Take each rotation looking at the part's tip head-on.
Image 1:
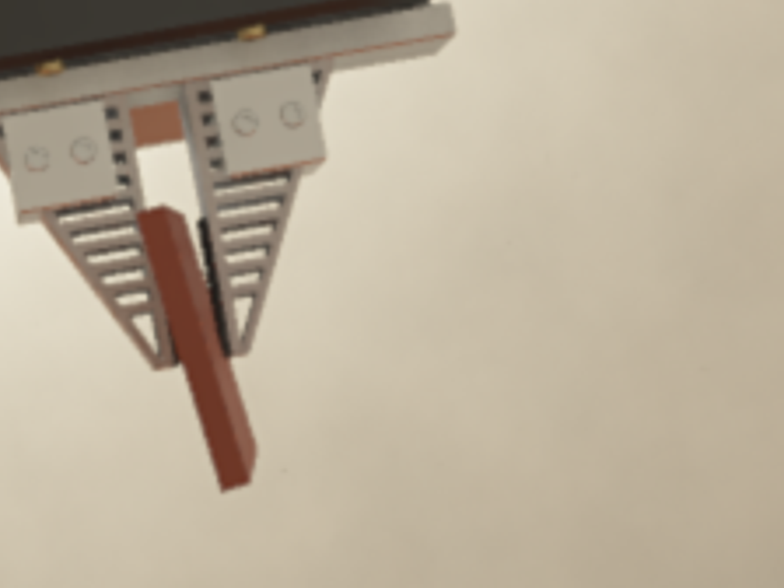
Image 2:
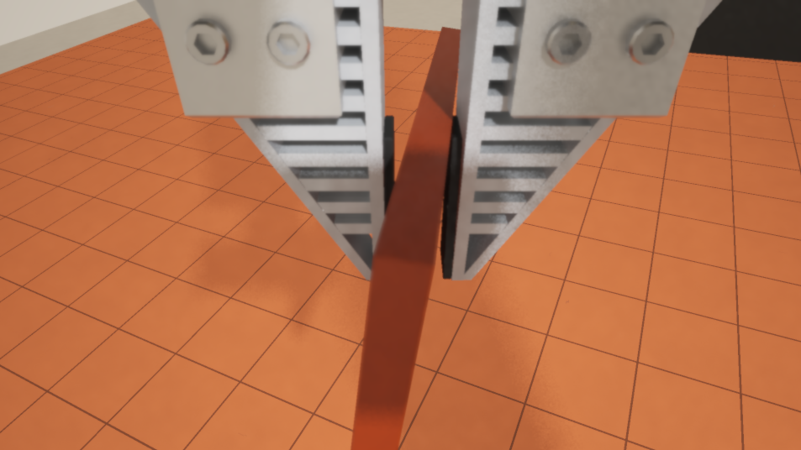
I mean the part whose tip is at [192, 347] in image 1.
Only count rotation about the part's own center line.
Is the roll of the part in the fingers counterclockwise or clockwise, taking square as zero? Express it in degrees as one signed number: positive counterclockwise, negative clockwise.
7
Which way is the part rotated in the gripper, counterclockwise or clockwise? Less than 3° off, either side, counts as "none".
counterclockwise
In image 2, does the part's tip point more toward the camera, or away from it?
away
